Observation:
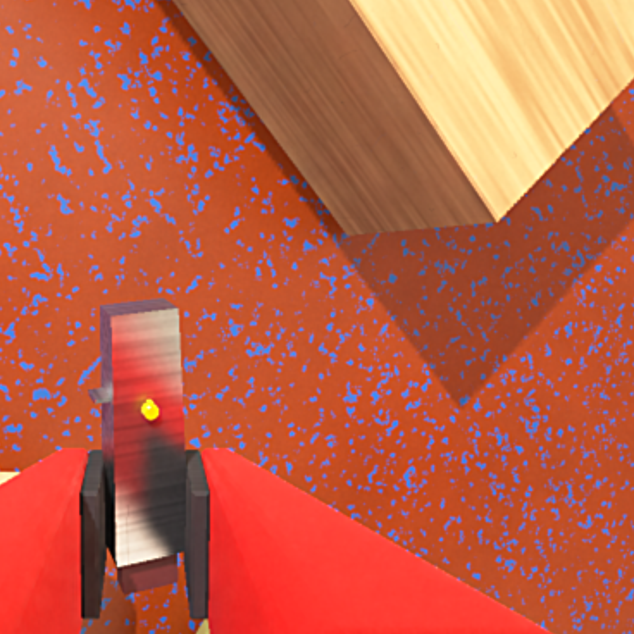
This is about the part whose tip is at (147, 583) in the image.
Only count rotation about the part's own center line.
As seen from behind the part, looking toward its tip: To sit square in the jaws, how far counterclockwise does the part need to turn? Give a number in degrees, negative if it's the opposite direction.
-18
